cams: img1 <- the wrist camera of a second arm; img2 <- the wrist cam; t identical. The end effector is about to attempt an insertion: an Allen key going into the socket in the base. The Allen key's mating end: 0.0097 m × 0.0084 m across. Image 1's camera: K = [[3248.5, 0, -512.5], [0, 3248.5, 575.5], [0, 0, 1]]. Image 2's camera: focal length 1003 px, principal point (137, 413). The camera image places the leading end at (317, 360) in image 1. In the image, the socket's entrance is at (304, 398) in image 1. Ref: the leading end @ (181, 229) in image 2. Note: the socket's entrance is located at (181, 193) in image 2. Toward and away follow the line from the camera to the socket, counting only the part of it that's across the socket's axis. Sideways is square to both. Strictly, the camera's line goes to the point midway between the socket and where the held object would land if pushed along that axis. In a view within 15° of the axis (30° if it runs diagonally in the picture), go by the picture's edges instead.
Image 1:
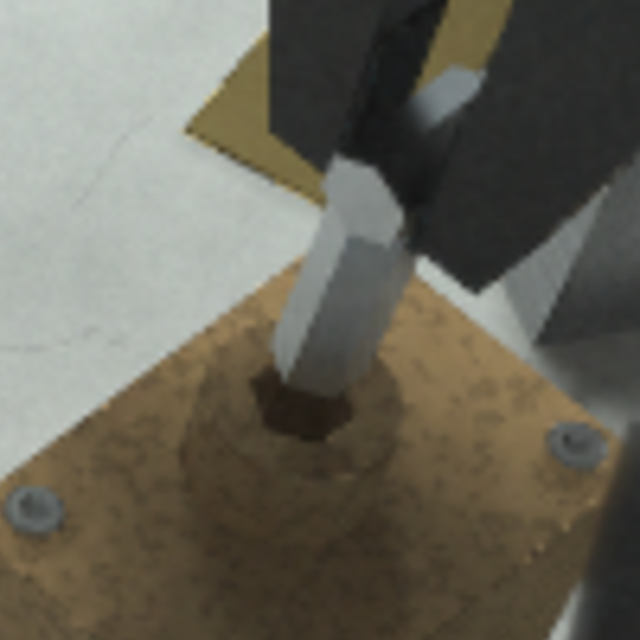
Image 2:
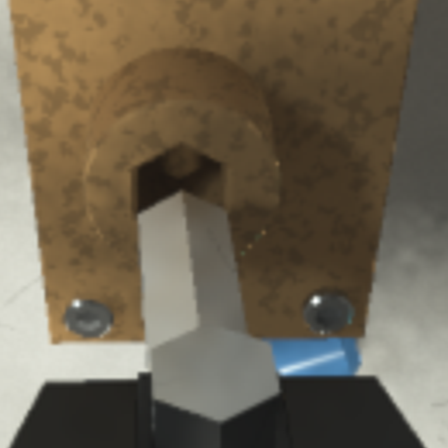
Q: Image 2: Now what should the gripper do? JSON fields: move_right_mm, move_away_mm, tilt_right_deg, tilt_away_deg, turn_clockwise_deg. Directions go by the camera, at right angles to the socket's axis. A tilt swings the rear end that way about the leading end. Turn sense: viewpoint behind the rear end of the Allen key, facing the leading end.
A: {"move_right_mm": 0.1, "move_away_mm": -0.1, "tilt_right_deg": -3, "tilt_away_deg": -2, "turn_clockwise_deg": 0}
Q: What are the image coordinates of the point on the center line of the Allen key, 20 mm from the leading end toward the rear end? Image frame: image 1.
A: (367, 245)
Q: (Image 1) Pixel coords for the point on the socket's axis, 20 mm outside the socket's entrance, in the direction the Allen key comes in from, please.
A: (350, 276)
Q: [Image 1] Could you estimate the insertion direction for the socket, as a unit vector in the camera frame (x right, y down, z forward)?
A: [-0.01, 0.53, 0.85]
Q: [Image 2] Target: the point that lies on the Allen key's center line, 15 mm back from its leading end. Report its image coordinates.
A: (193, 331)
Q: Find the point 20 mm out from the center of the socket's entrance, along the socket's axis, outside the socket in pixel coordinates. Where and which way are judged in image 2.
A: (186, 316)
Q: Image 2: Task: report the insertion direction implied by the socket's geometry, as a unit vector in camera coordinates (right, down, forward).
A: [0.01, -0.70, 0.72]
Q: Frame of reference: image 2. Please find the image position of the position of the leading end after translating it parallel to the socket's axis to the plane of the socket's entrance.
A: (180, 194)
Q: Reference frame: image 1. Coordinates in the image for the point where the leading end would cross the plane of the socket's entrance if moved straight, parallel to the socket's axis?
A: (302, 398)
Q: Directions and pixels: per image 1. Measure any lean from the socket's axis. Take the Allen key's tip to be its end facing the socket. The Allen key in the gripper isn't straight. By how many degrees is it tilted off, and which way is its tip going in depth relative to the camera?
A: 3°, tip away from the camera
